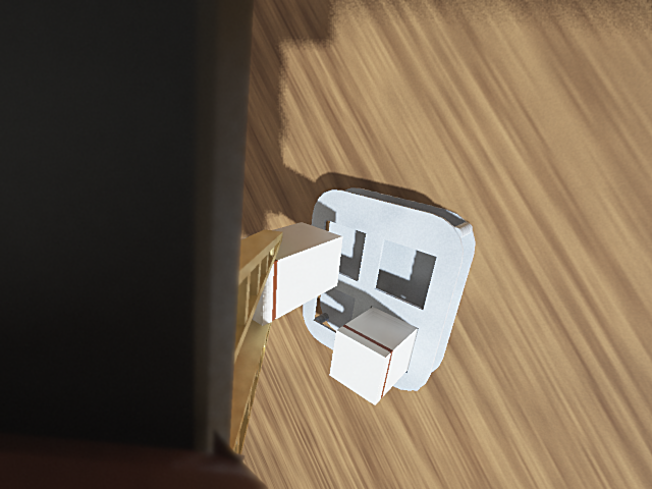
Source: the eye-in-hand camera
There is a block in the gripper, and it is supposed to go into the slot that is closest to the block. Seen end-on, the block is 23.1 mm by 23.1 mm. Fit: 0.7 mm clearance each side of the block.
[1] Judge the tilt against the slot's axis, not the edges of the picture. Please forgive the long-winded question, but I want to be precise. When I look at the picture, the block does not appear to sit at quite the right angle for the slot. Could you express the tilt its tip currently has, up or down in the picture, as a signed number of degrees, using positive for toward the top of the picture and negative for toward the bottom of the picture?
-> +3°
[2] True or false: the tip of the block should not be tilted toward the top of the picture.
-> True
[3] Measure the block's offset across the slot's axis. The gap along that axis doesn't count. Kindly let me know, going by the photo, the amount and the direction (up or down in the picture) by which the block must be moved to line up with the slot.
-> Down, 2 mm
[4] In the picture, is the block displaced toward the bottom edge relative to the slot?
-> No
